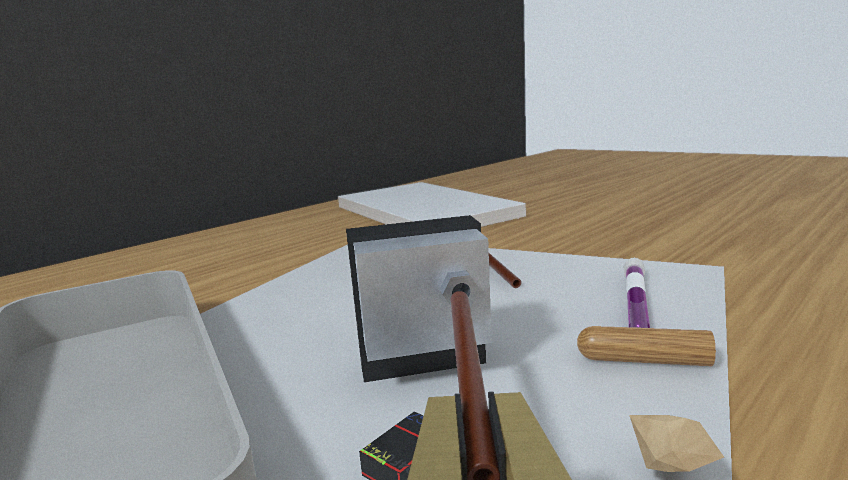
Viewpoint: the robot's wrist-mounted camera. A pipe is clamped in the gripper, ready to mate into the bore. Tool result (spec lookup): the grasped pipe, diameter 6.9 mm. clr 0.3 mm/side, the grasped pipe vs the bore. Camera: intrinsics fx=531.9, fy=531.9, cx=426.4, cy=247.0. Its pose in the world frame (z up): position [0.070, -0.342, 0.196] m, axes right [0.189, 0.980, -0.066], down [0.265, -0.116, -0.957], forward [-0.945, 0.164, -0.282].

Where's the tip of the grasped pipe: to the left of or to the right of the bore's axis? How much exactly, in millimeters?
3.0 mm left

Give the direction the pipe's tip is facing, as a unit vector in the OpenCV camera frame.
[0.01, -0.29, 0.96]

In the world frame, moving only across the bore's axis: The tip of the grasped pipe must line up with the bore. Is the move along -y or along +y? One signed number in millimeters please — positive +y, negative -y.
2.9

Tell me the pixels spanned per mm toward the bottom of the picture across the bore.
2.3

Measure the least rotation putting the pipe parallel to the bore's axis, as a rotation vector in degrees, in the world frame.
[0, -1, 11]

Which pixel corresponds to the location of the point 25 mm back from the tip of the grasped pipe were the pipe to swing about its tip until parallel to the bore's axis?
[477, 326]

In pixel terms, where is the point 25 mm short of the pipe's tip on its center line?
[463, 328]

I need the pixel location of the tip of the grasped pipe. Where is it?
[459, 299]

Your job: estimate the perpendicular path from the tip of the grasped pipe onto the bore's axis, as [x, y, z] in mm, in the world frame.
[0.0, 2.9, -0.5]

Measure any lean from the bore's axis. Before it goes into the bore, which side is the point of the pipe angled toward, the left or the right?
It's angled toward the right.

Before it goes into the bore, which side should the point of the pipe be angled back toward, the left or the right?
It should be angled back toward the left.

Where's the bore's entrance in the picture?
[461, 292]

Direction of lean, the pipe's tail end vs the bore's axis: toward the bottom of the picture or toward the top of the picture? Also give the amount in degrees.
1° down

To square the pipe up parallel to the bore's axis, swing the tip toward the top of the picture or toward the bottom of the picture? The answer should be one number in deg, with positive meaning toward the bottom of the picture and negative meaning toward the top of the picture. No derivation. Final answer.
1

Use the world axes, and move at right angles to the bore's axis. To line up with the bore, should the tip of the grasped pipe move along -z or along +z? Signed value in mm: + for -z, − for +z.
0.5

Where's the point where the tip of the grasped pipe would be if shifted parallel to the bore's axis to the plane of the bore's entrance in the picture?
[454, 291]
